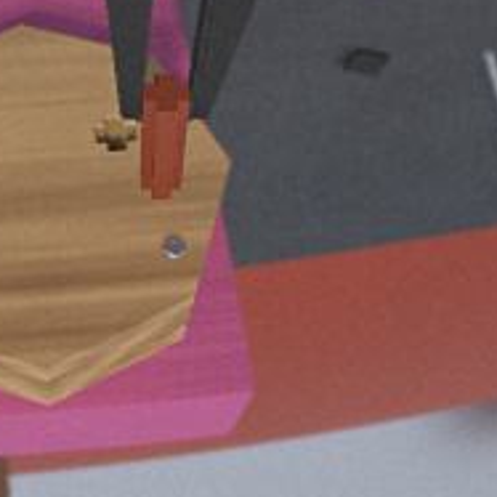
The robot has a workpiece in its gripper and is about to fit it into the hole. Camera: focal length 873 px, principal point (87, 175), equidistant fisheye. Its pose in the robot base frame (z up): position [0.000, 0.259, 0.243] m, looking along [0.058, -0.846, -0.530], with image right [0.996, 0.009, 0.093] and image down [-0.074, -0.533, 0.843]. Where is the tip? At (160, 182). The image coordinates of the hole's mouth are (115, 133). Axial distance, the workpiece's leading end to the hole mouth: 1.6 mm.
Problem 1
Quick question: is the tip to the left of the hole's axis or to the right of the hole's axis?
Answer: Right
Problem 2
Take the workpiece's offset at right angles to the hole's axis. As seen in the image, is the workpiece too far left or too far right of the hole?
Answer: Too far right
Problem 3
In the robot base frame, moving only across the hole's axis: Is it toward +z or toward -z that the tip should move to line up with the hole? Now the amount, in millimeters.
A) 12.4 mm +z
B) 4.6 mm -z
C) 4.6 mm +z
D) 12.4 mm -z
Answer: D
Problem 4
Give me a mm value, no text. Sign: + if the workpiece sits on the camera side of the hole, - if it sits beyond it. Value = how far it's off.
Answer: 10.8
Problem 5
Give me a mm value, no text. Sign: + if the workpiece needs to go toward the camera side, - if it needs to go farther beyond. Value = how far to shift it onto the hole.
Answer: -10.8
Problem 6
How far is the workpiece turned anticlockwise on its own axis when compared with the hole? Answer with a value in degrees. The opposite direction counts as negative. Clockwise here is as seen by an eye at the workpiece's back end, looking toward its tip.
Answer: -5
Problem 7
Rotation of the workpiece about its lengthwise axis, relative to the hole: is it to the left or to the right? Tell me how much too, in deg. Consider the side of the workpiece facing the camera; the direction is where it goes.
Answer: 5° left
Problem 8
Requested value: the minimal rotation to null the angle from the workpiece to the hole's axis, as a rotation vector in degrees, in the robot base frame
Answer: [0, 0, -3]
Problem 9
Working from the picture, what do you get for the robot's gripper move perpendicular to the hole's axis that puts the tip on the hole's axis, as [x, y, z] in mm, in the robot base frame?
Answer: [-6.6, 0.0, -12.4]
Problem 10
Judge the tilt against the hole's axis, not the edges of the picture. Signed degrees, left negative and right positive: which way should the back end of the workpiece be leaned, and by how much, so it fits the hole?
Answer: +2°
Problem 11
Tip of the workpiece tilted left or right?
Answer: Right
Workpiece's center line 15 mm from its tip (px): (163, 134)
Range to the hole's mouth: 16.3 cm
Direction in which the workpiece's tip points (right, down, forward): [0.04, 0.53, 0.85]
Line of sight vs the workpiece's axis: 31°
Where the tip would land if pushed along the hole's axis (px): (159, 186)
